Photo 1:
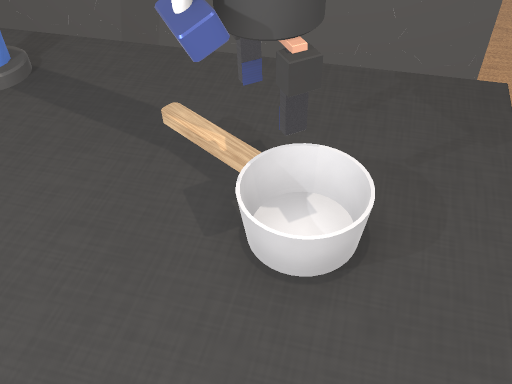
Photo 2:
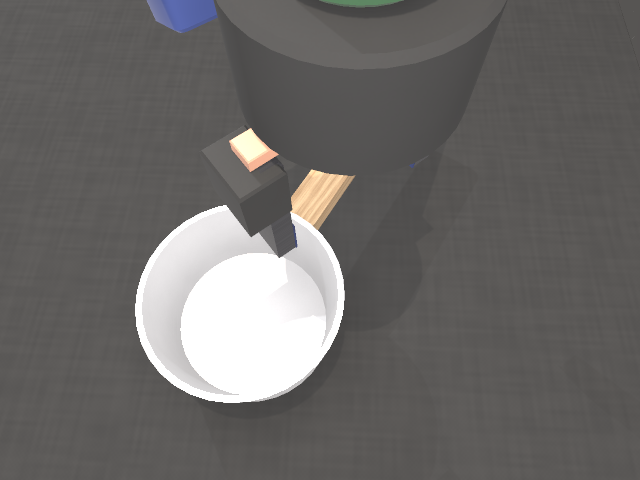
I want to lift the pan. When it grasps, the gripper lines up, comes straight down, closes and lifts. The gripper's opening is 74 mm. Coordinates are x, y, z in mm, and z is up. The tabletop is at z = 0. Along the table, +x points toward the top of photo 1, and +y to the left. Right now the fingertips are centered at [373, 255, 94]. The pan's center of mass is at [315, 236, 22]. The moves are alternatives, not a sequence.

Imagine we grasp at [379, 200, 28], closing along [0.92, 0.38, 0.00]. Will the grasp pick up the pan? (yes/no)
no

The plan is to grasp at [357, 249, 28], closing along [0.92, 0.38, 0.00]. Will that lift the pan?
Yes.

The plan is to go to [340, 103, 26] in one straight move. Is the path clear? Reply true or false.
true

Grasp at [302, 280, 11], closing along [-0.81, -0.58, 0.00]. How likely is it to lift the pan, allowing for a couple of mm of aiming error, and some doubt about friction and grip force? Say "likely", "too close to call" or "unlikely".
unlikely

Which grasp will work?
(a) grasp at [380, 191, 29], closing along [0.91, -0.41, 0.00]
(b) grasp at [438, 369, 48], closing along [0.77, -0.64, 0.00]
(a)

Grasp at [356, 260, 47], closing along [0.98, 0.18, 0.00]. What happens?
It swings in the fingers, since they grip too far from its center of mass.

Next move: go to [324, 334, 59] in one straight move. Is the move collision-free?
Yes

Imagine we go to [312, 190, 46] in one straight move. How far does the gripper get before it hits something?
About 82 mm
